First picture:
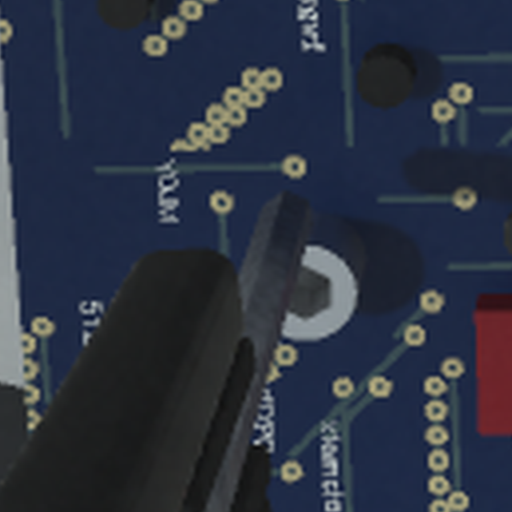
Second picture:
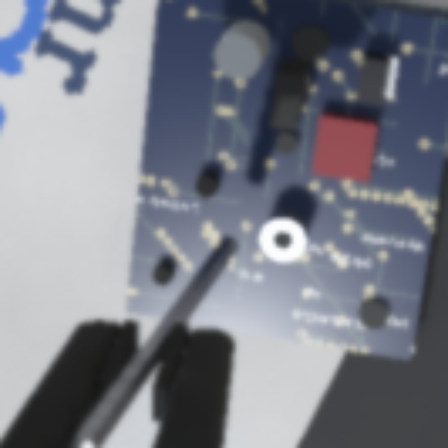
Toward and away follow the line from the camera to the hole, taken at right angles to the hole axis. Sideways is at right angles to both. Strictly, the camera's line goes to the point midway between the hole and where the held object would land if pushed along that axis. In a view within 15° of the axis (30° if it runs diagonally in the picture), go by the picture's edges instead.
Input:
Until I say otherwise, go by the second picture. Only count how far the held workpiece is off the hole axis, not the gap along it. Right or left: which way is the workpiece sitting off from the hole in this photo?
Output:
left

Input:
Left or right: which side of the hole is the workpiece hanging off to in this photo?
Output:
left

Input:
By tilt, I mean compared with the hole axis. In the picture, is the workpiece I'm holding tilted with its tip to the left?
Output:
No
